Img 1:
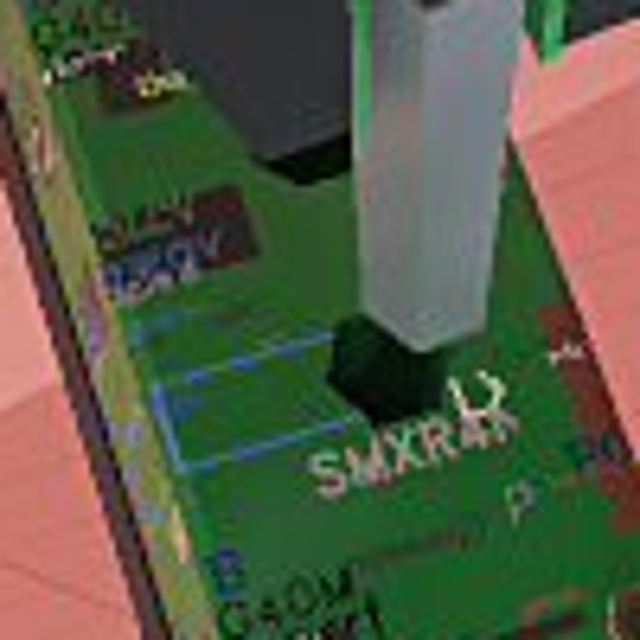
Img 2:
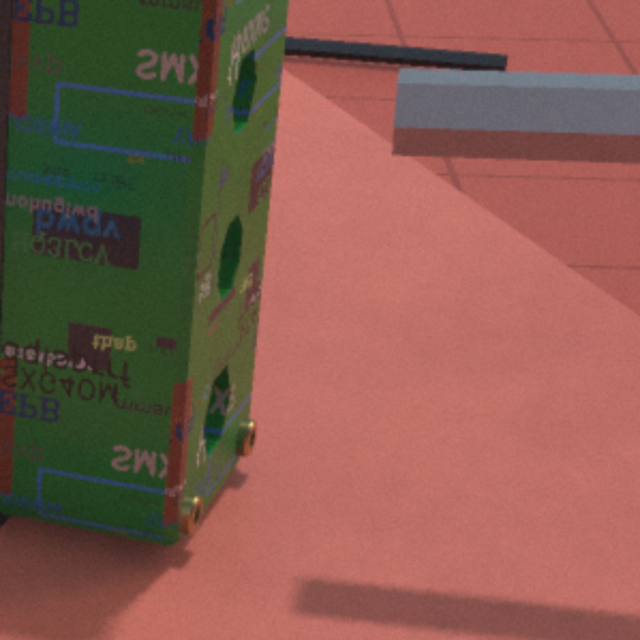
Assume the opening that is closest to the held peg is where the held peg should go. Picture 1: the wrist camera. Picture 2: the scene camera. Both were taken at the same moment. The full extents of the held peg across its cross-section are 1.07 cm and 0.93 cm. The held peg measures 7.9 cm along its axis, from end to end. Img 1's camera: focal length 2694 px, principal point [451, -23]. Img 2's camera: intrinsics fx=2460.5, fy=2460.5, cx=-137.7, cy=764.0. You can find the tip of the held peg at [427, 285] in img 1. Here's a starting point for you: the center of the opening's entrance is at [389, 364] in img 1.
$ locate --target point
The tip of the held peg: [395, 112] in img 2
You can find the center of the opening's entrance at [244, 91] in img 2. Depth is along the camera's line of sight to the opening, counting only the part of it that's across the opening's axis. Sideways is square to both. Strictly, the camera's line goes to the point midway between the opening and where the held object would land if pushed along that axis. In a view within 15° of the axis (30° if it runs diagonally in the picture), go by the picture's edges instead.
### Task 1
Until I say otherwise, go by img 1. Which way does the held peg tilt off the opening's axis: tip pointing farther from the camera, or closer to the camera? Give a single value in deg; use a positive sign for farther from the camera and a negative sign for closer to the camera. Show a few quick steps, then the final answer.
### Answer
Tip at [427, 285]
50 mm back along its center line: [435, 87]
If it were straight, that would be at [566, 13]
The difference has a component of 119.0 px closer to the camera
At about 14.9 px/mm, that's 119.0 / 14.9 = 8.0 mm
Its rear end leans asin(8.0 / 50) = 9° that way, so its tip points farther from the camera
So: 9

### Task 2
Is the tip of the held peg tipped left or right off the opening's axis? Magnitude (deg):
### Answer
6° right

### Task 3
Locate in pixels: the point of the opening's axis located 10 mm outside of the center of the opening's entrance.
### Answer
[408, 326]

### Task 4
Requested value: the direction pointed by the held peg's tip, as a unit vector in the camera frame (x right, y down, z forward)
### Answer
[-0.02, 0.34, 0.94]

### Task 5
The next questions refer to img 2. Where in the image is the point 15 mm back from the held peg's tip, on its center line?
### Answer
[518, 115]

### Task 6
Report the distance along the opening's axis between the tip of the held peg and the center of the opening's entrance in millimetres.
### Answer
19.7 mm

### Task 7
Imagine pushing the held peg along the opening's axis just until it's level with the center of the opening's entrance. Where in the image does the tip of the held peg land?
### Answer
[244, 92]

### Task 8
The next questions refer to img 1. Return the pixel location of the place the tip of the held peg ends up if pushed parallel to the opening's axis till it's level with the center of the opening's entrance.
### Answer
[388, 362]

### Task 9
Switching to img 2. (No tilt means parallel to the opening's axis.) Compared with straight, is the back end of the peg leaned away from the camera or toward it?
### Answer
Away from the camera

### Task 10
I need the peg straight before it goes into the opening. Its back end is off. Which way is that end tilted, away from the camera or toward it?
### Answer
Away from the camera.
